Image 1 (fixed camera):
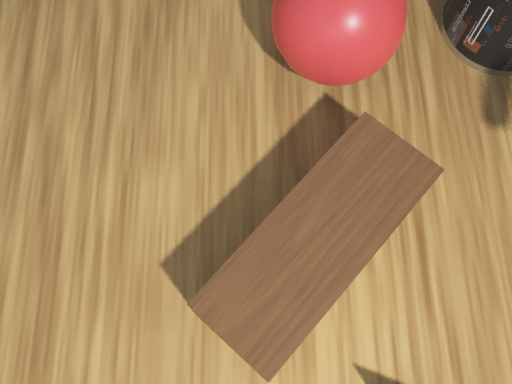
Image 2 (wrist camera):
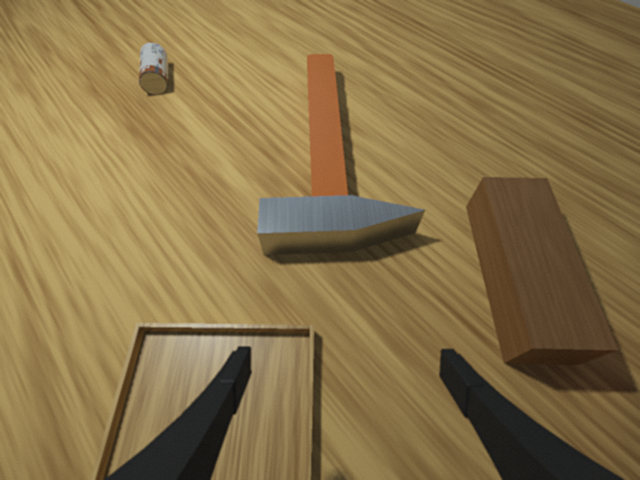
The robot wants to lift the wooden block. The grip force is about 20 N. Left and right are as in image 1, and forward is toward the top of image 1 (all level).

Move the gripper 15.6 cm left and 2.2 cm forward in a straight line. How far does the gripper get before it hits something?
All the way
